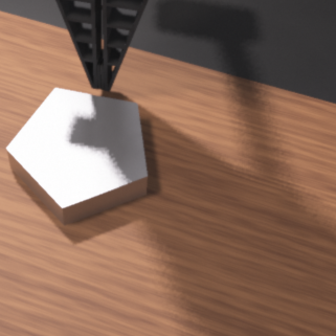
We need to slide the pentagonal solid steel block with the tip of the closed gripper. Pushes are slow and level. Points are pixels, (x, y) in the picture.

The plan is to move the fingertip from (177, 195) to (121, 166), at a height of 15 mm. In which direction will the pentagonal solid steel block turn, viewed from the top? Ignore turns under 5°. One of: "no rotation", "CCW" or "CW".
no rotation
